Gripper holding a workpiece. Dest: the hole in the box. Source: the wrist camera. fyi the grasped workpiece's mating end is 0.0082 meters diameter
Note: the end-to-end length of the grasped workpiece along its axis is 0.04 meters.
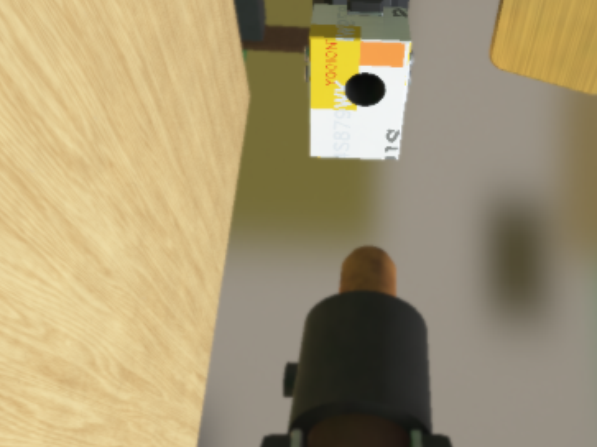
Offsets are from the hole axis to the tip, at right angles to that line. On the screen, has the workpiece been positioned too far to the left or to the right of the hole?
It has been positioned too far to the right.
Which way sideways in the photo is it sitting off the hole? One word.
right
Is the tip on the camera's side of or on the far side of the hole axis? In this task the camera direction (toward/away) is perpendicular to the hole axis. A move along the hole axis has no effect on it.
Camera's side
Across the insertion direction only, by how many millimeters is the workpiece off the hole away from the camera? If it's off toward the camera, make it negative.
-6.1 mm
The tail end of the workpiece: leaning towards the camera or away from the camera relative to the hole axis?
Towards
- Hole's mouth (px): (365, 89)
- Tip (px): (369, 260)
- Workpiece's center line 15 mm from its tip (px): (364, 348)
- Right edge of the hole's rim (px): (385, 89)
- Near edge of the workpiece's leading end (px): (369, 245)
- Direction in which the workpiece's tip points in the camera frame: [0.05, -0.54, 0.84]
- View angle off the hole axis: 35°
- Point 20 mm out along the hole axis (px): (365, 146)
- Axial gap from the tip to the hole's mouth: 53.4 mm
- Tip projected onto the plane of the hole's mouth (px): (367, 67)
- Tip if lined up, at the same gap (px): (365, 285)
